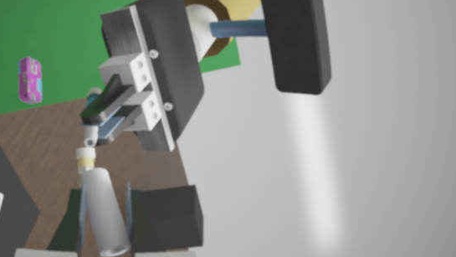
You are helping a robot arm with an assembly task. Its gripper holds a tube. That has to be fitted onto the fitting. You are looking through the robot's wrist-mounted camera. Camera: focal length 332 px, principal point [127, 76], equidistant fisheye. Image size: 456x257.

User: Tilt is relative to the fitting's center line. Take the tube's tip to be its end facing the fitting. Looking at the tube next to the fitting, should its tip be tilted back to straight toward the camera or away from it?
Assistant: Its tip should be tilted back away from the camera.

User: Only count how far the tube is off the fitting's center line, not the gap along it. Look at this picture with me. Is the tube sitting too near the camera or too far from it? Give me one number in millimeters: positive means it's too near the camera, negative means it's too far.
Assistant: -1.9 mm

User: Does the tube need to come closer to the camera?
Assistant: Yes.

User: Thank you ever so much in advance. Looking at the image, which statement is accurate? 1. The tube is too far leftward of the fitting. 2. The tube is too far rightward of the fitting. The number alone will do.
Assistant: 2

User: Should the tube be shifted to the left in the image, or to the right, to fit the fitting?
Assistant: It should be shifted to the left.

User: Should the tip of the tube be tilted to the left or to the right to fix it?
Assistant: The tip should be tilted to the right.

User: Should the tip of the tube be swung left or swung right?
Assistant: It should be swung right.
